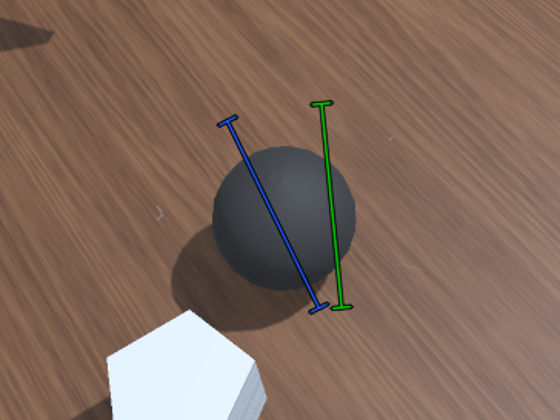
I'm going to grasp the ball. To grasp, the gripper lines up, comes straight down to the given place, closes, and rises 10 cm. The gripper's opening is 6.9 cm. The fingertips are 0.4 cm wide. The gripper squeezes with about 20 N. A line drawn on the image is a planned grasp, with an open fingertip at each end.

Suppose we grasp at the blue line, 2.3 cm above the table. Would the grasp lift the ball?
Yes
